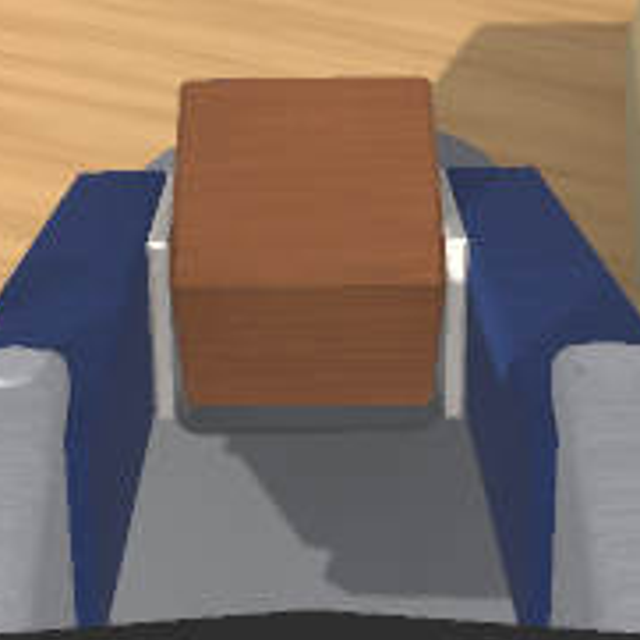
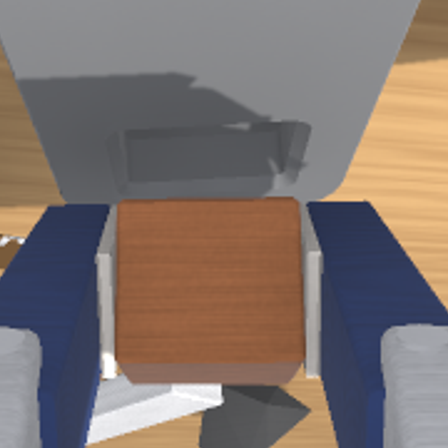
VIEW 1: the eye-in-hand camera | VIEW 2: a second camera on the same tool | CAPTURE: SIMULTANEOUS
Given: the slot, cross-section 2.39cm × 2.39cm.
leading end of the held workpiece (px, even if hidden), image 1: (307, 304)
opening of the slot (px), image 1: (307, 314)
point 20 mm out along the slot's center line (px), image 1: (295, 198)
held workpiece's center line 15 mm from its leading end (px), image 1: (306, 208)
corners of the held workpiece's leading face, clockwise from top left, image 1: (201, 217), (412, 214), (426, 401), (192, 403)
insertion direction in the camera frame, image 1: [0.09, 0.62, 0.78]
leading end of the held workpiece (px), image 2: (208, 221)
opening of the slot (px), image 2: (207, 162)
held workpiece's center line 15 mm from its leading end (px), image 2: (209, 333)
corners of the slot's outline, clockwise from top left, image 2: (116, 135), (300, 125), (284, 185), (128, 193)
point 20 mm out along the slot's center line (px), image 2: (216, 300)
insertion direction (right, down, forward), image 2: [-0.05, -0.95, 0.31]
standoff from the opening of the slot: 10.4 mm
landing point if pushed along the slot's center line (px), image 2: (203, 148)
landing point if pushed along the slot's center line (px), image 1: (313, 360)
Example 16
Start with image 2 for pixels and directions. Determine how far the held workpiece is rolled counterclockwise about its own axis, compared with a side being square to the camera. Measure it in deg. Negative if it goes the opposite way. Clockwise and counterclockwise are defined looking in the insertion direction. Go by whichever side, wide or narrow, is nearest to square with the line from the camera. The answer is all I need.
0
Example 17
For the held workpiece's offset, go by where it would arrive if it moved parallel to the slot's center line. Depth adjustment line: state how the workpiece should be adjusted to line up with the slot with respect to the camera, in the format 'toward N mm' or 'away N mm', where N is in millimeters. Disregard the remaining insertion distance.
away 5.5 mm
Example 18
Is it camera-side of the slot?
Yes.
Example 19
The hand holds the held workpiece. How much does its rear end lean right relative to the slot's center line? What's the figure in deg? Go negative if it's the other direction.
-3
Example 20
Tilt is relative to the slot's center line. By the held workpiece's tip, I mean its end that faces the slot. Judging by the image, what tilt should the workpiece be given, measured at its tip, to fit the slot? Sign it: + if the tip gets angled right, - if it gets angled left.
-3°
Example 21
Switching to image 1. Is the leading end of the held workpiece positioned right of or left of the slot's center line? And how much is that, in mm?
0.1 mm right
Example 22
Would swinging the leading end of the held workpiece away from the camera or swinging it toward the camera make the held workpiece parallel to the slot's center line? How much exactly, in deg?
1 degree away
